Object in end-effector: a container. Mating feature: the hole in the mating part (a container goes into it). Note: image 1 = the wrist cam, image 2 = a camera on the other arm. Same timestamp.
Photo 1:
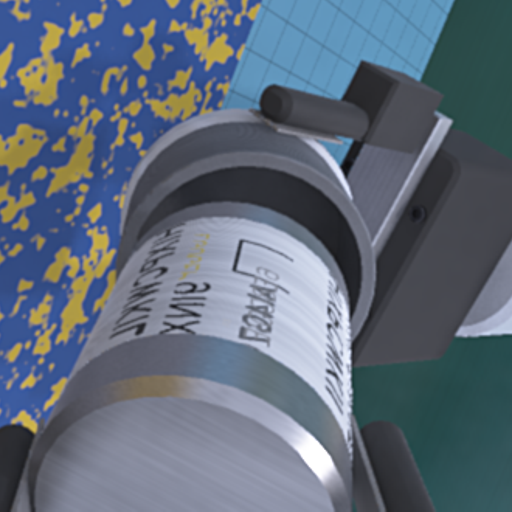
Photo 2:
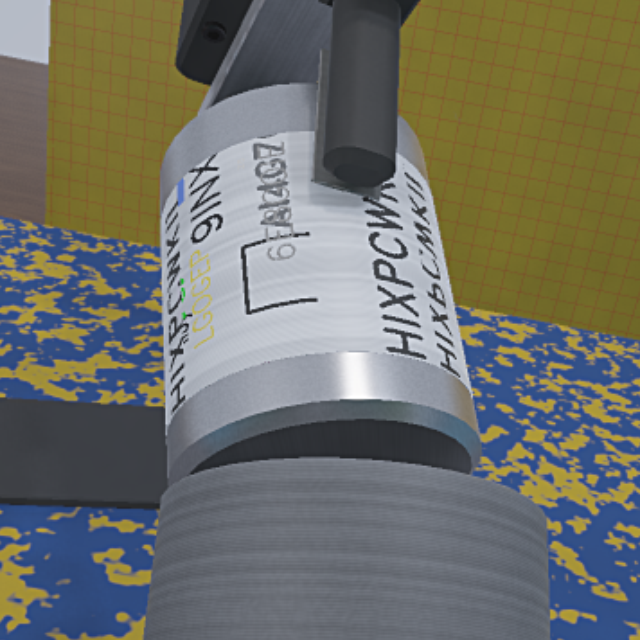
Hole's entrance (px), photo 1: [245, 278]
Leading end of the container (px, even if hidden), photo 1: [233, 301]
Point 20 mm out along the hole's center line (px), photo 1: [251, 319]
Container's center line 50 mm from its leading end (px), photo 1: [196, 465]
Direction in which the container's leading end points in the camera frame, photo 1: [0.16, -0.34, 0.93]
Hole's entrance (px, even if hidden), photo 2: [352, 517]
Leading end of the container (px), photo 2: [328, 486]
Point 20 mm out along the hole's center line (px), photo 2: [359, 394]
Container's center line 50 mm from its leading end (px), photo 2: [298, 228]
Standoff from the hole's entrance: 5.1 mm
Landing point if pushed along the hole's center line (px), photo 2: [326, 518]
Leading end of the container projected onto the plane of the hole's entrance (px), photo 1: [232, 292]
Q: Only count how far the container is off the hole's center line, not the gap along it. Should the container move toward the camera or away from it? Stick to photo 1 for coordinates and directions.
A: toward
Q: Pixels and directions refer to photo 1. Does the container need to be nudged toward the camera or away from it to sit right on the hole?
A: Toward it
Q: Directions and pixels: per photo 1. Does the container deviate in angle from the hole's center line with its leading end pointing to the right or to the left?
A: Right
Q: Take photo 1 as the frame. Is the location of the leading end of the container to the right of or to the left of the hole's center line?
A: Left
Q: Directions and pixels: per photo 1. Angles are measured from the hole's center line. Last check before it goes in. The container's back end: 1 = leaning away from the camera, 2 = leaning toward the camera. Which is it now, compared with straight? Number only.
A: 1
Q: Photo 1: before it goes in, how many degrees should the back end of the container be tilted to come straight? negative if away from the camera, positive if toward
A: +4.9°
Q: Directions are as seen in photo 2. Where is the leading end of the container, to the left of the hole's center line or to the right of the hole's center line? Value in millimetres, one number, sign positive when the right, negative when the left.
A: -4.0
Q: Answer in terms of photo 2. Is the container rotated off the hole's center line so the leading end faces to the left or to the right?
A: Right
